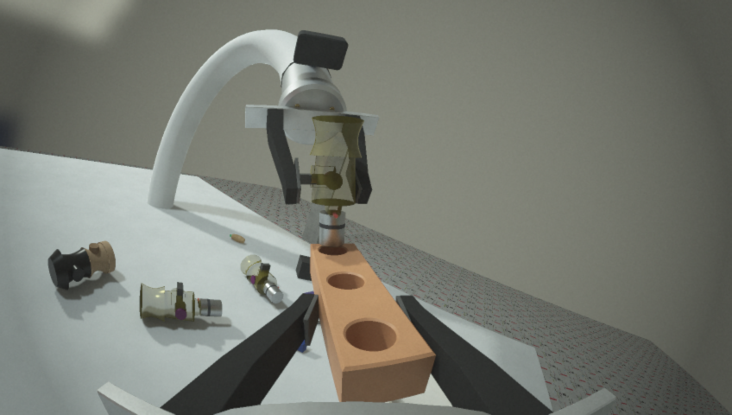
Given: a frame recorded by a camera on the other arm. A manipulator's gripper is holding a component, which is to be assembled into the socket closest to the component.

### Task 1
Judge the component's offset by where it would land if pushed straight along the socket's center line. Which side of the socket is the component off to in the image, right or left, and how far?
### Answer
Left, 1 mm
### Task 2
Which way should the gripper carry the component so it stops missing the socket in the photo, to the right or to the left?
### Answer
It should carry it to the right.
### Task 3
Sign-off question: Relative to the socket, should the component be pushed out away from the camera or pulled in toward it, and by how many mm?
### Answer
In toward the camera, 6 mm
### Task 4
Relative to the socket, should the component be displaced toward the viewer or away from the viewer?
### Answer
Toward the viewer
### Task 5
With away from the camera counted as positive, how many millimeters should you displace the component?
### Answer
-6 mm
